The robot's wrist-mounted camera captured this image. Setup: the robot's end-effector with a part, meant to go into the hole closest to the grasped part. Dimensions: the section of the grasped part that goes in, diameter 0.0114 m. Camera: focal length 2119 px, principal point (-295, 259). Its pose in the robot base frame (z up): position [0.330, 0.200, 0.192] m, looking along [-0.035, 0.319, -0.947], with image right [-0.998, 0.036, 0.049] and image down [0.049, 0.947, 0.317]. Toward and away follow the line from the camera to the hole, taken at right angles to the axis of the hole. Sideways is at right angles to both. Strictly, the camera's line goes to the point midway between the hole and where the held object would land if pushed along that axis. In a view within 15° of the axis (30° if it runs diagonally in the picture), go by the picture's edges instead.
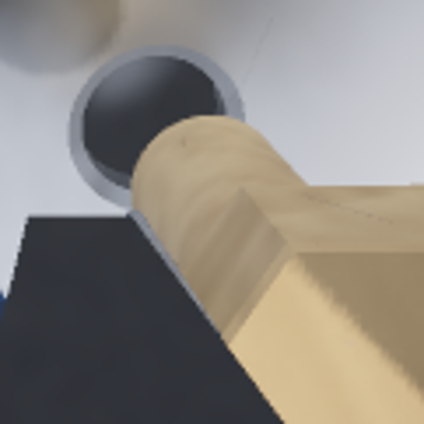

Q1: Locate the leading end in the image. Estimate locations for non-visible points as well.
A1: (201, 182)
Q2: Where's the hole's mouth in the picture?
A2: (156, 129)
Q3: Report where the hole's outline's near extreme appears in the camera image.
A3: (123, 69)
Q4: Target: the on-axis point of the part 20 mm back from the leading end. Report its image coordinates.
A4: (270, 272)
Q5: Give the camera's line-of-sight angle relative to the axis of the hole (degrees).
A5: 20.3°
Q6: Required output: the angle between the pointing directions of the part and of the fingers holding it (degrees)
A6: 0.0°
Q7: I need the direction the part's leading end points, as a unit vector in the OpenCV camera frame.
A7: [-0.01, -0.34, 0.94]
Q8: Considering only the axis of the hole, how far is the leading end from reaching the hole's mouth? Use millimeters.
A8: 12.9 mm
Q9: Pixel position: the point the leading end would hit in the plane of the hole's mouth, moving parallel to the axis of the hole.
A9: (173, 130)
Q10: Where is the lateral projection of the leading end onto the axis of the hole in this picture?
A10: (183, 181)
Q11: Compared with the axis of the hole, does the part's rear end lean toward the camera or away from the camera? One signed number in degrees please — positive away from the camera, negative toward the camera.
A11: 0.0
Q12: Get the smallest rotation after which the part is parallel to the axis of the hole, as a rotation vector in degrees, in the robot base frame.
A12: [-2, 3, 0]
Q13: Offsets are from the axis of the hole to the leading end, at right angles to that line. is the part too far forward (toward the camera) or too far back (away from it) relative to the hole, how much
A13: too far back, 0.8 mm
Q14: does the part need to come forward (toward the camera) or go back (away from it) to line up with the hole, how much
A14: forward, 0.8 mm
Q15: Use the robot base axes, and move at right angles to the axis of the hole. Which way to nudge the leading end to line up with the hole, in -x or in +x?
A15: +x
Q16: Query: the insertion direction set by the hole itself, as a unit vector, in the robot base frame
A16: [-0.09, -0.05, -1.00]
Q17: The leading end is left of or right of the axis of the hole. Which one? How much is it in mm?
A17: right, 1.1 mm
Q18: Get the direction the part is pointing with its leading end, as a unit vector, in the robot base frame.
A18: [-0.04, -0.02, -1.00]
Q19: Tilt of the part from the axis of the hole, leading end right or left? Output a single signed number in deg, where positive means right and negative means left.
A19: -3.2
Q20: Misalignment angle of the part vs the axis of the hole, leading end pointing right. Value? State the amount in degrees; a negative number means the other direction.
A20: -3.2
